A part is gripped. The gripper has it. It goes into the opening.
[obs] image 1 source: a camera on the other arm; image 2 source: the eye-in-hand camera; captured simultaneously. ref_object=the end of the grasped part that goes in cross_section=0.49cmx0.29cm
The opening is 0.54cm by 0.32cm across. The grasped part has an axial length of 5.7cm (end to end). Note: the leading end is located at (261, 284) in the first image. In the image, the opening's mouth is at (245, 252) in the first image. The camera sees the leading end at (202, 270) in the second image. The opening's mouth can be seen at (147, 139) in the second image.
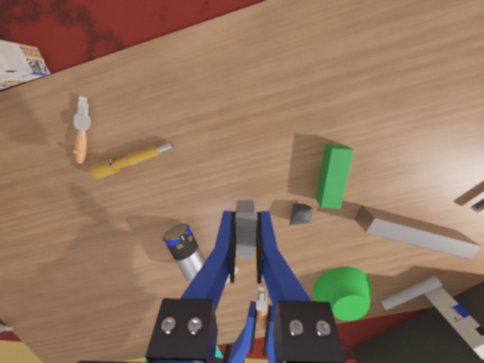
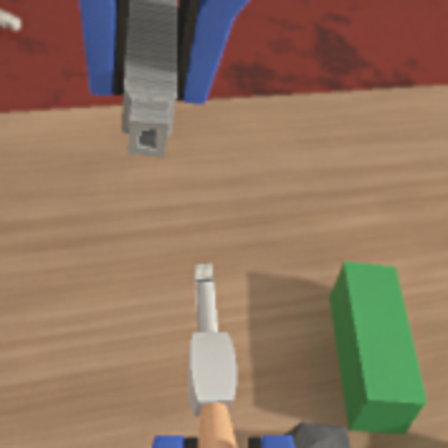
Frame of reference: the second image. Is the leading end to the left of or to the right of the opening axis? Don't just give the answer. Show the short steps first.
Leading end at (202, 270), opening at (147, 139)
Gap along the axis ≈ 30.0 mm
Pushed straight in, it lands at (199, 141)
Its miss has a component of 52.1 px to the right
Scale that way ≈ 5.13 px/mm
Offset = 52.1 / 5.13 = 10.2 mm
So: right

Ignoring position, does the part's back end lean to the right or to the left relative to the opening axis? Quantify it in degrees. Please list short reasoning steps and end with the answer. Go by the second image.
Leading end at (202, 270)
30 mm back along its center line: (215, 428)
If it were straight, that would be at (205, 428)
The difference has a component of 9.9 px to the right
At about 6.23 px/mm, that's 9.9 / 6.23 = 1.6 mm
Its back end leans asin(1.6 / 30) = 3° that way, so its leading end points to the left
So: 3° right
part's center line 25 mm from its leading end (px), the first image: (261, 304)
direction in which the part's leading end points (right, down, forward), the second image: [-0.07, -0.90, 0.43]
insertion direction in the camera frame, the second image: [-0.02, -0.89, 0.45]
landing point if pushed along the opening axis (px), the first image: (263, 253)
